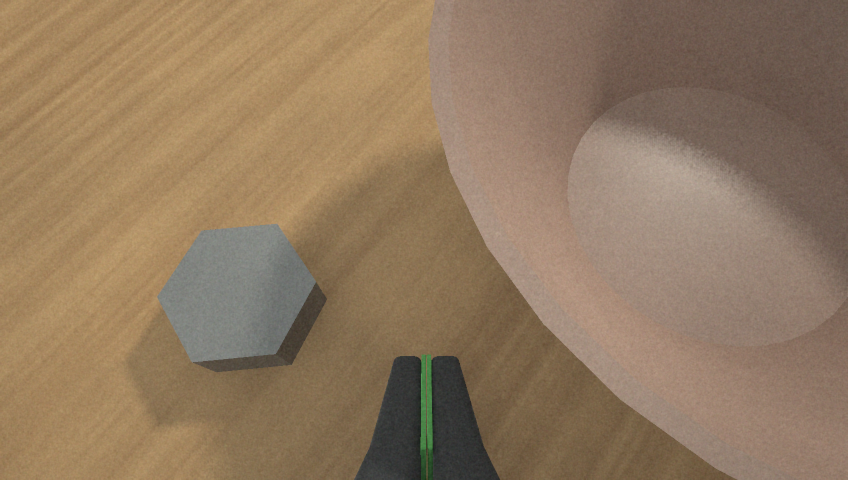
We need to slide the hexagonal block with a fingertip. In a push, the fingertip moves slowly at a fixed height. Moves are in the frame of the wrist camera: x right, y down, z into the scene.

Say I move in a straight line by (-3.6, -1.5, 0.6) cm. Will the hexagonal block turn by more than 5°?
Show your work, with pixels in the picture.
The push goes from (426, 379) to (277, 310).
In the picture, it goes mostly left.
The center of mass is at (246, 298).
The push's line passes through the center of mass.
Pushing left, through the center of mass, slides it with almost no turn.
Answer: No
